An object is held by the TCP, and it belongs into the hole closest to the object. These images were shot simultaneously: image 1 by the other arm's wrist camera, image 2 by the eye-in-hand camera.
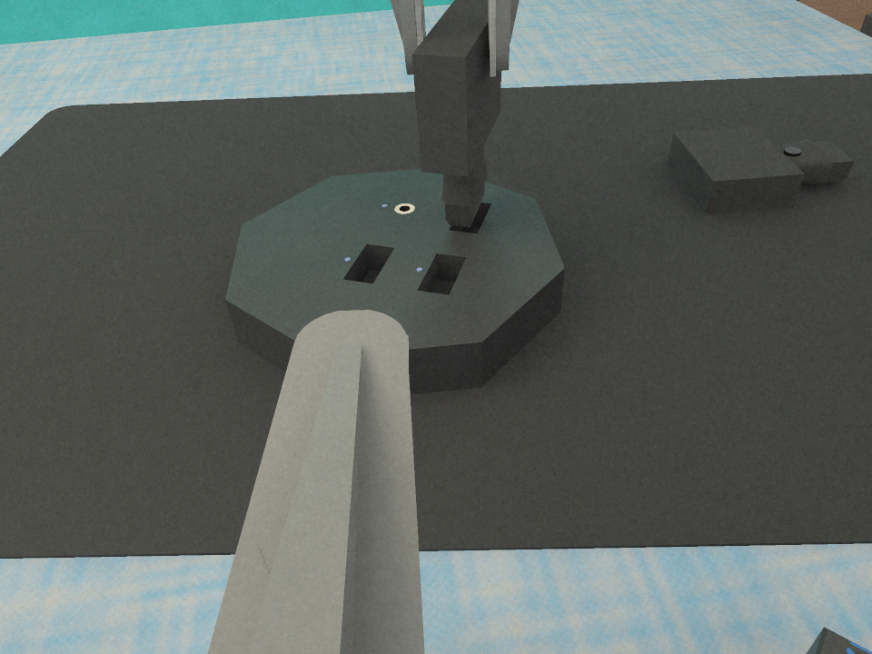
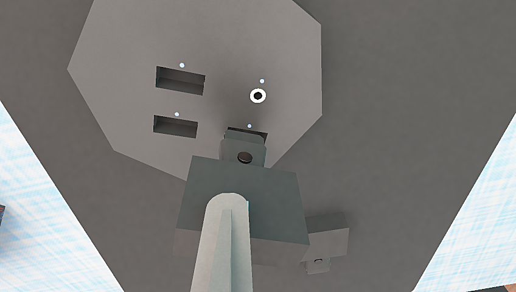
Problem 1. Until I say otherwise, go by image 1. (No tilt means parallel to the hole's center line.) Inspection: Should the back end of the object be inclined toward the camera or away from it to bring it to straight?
The back end should be inclined 3° away from the camera.

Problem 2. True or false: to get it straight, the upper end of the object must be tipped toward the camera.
False

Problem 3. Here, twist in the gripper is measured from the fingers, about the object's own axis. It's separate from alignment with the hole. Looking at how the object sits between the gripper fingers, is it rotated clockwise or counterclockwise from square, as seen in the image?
Clockwise

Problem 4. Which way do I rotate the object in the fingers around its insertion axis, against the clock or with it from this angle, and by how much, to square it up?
Against the clock, 15°

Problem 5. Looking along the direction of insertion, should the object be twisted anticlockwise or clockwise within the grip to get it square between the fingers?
anticlockwise

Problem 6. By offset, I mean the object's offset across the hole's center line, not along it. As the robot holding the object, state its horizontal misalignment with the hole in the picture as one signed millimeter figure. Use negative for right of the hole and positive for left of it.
+1.9 mm

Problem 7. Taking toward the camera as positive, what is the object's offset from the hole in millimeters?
1.9 mm
